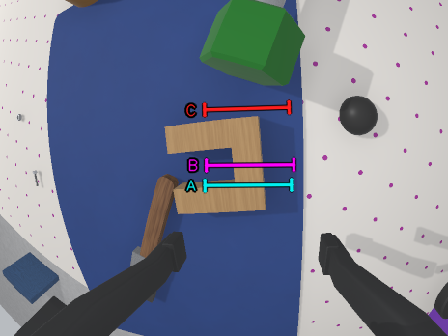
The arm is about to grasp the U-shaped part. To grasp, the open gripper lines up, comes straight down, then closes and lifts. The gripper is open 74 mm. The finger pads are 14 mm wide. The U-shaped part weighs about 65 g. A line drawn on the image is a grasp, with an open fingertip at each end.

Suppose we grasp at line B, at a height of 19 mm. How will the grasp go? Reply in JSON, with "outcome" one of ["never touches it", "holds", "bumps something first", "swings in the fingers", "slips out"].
{"outcome": "holds"}
